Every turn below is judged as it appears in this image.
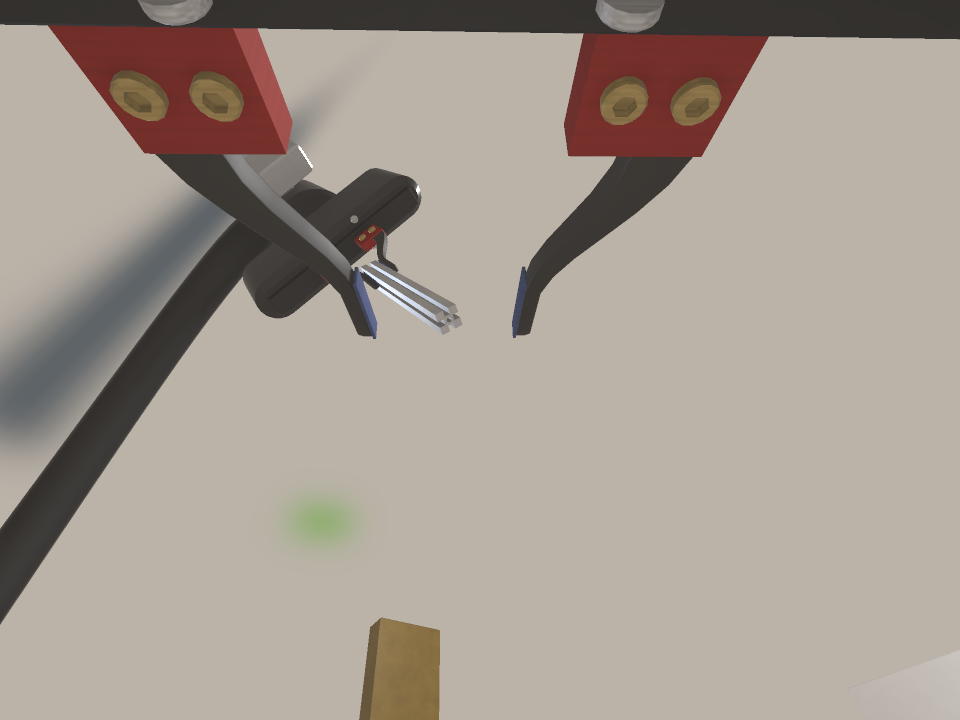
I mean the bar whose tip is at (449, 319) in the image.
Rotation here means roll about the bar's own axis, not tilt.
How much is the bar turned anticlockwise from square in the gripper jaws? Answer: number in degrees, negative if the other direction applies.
-15
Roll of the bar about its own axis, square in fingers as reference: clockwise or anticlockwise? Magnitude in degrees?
clockwise, 15°
